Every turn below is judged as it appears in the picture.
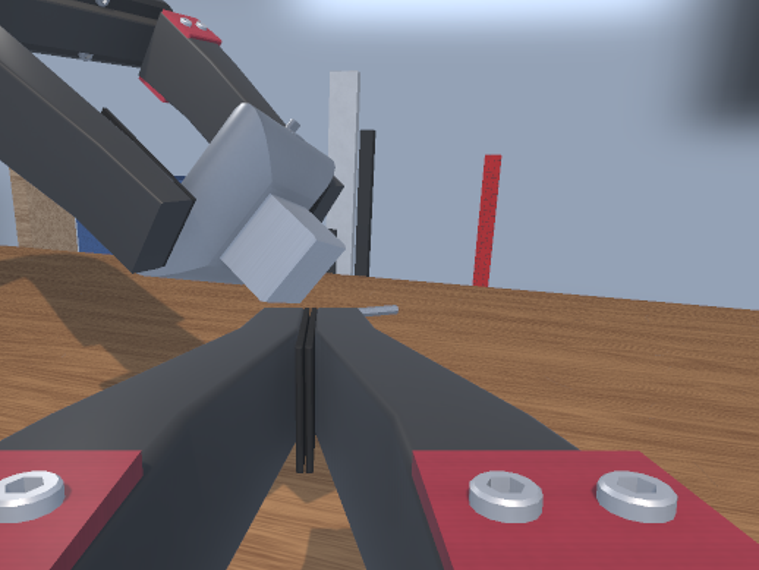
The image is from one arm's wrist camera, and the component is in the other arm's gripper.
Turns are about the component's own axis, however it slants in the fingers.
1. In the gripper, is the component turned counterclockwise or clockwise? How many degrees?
clockwise, 18°
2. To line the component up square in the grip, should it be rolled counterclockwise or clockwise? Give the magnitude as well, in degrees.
counterclockwise, 18°
